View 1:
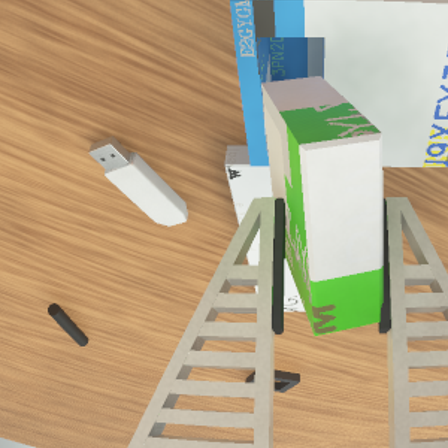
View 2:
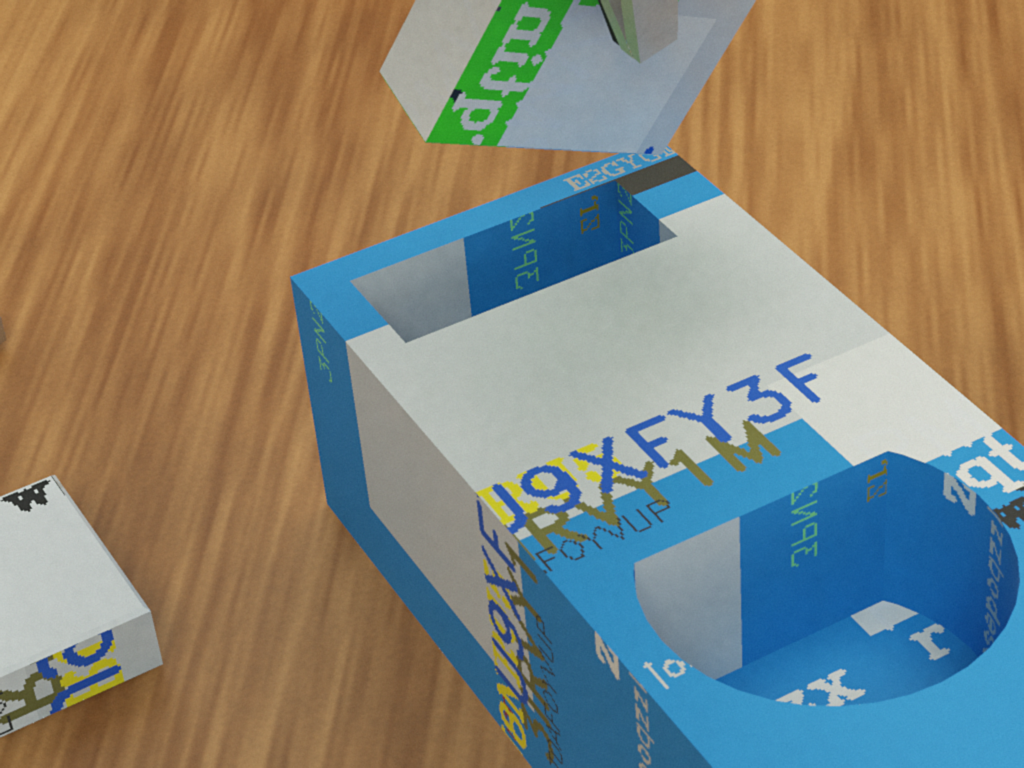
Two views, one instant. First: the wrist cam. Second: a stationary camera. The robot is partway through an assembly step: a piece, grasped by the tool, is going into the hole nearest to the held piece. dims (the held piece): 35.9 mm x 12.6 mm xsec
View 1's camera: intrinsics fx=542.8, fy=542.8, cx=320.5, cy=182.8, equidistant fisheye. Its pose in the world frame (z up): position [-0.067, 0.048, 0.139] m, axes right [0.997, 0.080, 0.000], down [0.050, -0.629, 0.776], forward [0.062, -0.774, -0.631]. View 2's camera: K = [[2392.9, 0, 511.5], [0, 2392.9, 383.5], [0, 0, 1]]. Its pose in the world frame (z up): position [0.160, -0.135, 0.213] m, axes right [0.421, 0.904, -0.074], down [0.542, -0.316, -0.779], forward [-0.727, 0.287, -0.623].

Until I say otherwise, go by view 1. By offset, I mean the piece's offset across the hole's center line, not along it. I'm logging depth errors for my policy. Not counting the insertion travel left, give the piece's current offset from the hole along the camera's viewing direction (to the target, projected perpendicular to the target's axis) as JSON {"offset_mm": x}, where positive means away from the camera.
{"offset_mm": -1.9}
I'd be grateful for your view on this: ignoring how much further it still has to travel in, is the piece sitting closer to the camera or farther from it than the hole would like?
closer
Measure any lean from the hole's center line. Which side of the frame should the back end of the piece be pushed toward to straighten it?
Left
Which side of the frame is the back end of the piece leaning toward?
Right
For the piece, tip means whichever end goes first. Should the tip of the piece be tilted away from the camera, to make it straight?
No
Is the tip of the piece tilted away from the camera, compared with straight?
Yes
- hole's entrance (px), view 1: (292, 100)
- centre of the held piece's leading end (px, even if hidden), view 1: (296, 157)
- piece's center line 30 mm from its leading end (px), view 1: (332, 220)
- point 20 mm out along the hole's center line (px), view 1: (289, 160)
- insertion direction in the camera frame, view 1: [0.00, -0.78, 0.63]
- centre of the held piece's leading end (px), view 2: (521, 118)
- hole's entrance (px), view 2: (514, 258)
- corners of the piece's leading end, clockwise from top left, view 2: (384, 80), (609, 96), (651, 154), (425, 142)
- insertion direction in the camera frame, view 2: [0.07, 0.78, 0.62]
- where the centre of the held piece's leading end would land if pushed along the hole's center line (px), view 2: (533, 259)
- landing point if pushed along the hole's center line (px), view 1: (299, 94)
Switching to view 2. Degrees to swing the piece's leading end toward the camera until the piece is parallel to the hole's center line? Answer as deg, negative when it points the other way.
2
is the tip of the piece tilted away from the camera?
yes
